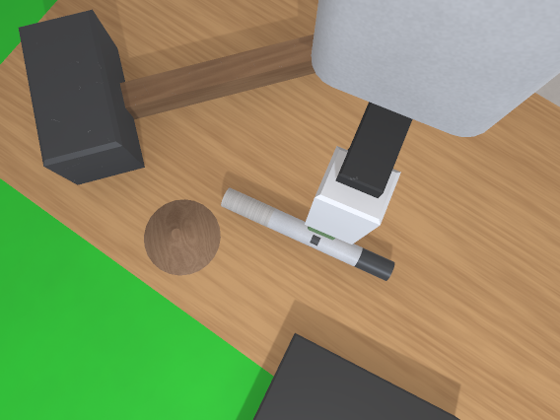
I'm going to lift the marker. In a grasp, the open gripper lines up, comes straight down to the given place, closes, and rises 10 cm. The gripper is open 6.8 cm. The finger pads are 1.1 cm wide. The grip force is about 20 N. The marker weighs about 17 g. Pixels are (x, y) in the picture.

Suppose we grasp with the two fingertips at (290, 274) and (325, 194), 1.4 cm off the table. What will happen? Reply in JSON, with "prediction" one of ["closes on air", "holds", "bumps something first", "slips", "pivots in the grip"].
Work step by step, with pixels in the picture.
Way in: clear.
The fingers overlap it by 0.2 cm from their tips.
They meet a corner or a slope.
That's too steep for friction to hold.
Answer: {"prediction": "slips"}
